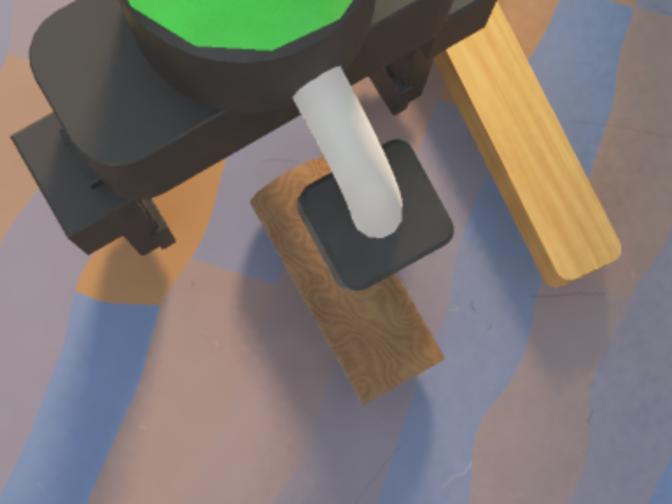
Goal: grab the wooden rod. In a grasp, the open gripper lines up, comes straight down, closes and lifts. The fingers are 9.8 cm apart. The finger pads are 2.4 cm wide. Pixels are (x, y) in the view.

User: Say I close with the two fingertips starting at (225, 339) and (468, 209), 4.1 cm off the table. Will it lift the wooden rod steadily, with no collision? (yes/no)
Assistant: no
